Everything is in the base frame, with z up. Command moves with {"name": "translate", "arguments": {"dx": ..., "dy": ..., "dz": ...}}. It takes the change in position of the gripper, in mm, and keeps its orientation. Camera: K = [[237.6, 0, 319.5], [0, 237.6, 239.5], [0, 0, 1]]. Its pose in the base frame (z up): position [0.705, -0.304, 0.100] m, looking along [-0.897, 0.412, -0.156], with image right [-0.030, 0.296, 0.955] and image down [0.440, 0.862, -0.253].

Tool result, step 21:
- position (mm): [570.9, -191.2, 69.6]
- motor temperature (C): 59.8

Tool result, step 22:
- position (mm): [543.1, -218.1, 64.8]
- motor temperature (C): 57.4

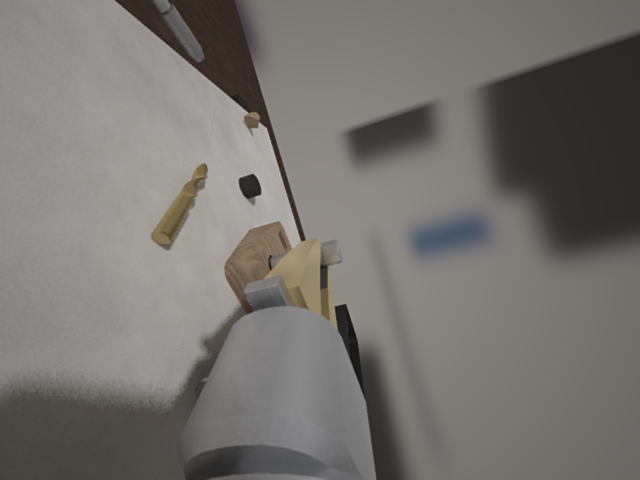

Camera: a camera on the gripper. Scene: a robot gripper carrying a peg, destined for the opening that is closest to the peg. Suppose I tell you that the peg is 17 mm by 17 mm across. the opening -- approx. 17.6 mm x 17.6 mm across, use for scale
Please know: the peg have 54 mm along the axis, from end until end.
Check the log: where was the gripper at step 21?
[570.9, -191.2, 69.6]

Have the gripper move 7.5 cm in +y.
{"name": "translate", "arguments": {"dx": 0.0, "dy": 75.0, "dz": 0.0}}
